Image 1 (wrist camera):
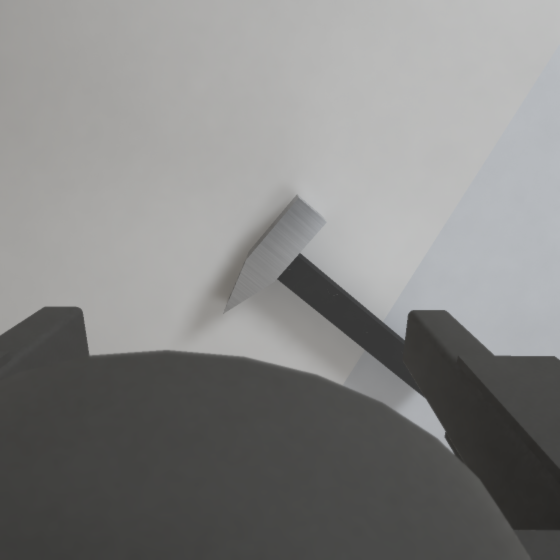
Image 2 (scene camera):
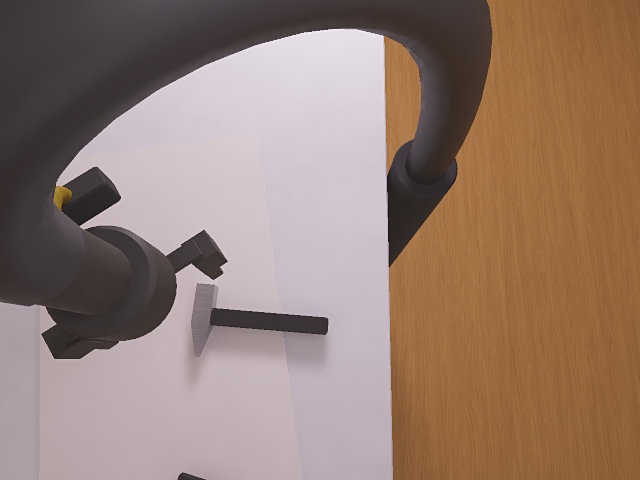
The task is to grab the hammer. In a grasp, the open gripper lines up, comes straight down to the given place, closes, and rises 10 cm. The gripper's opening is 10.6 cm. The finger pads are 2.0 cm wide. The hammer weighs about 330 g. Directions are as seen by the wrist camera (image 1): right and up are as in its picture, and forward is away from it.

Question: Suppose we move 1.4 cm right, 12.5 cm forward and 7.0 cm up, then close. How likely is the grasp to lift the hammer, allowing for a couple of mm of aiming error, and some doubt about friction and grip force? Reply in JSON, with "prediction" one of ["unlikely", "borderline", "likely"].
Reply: {"prediction": "borderline"}

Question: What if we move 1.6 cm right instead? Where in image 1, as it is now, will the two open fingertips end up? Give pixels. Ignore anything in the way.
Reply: [136, 334] and [454, 337]

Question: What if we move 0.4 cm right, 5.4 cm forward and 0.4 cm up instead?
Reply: [152, 310] and [377, 312]
